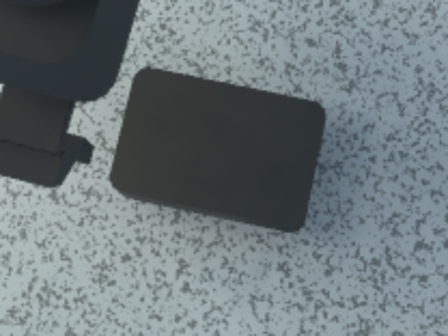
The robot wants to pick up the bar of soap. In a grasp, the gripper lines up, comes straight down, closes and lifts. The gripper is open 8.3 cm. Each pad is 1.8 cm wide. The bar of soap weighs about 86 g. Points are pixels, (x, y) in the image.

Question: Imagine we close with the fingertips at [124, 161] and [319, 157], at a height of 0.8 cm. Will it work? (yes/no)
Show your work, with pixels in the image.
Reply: Way in: a finger hits the bar of soap at [115, 151].
Answer: no
